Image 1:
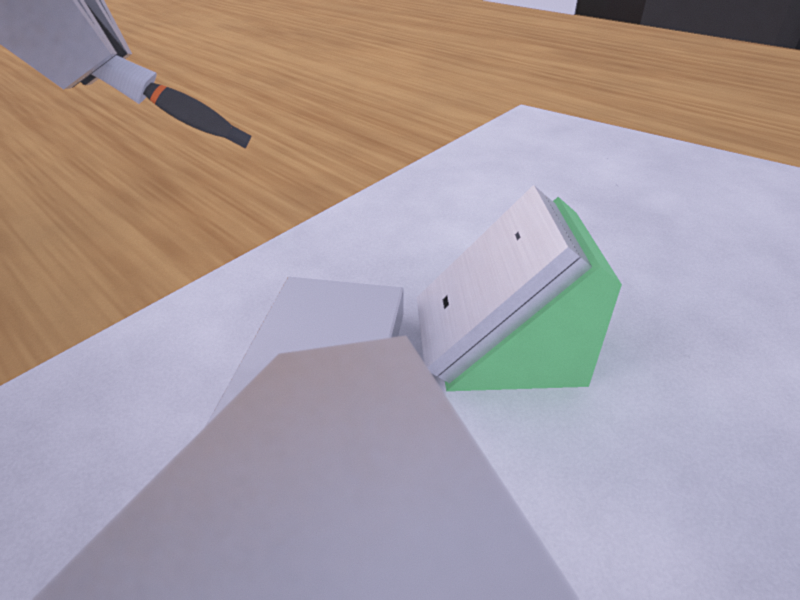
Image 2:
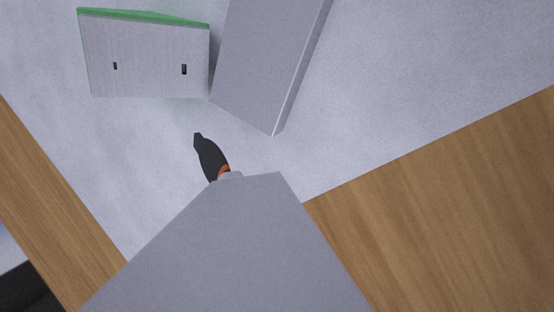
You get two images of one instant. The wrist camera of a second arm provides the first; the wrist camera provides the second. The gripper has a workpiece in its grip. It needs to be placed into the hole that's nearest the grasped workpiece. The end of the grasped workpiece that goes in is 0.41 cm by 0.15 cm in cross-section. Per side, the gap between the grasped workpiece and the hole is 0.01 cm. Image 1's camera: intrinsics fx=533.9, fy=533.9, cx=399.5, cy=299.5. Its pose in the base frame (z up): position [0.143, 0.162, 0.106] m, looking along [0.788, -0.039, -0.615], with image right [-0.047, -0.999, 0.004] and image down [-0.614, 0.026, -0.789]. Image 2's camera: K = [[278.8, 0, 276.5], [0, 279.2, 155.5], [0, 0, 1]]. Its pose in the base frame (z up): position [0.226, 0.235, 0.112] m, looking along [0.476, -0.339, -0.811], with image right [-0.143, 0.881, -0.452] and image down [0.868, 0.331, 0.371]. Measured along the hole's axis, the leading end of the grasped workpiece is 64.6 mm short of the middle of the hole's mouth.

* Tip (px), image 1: (248, 142)
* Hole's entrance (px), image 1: (445, 302)
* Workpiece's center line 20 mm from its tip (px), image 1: (159, 94)
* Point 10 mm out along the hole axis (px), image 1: (418, 284)
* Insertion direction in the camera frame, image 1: [0.77, 0.48, 0.42]
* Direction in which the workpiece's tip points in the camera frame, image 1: [0.85, 0.40, 0.35]
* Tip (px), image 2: (196, 139)
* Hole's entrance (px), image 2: (184, 69)
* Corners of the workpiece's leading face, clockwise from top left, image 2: (193, 132), (199, 132), (198, 145), (193, 146)
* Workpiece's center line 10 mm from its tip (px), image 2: (209, 158)
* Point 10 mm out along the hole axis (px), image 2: (187, 75)
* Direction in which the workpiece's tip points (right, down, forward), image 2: [-0.51, -0.49, 0.71]
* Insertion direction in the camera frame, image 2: [-0.39, -0.49, 0.78]
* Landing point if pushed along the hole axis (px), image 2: (172, 74)
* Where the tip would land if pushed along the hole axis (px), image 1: (457, 284)
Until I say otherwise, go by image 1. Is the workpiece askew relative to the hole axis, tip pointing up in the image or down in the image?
Up
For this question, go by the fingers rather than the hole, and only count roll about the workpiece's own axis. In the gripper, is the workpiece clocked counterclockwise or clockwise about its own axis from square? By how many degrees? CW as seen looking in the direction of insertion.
19.2 degrees clockwise
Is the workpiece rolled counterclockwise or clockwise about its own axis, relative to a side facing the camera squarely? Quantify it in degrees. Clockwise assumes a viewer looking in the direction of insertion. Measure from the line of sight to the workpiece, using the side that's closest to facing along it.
27.1 degrees clockwise
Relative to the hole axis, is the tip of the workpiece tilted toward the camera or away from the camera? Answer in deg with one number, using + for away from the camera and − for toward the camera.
-4.1
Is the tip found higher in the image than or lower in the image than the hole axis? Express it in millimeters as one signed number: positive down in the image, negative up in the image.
-5.7
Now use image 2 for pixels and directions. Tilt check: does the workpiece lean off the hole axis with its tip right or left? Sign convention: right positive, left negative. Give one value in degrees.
-6.7
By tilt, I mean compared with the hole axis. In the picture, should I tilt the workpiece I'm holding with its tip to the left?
No
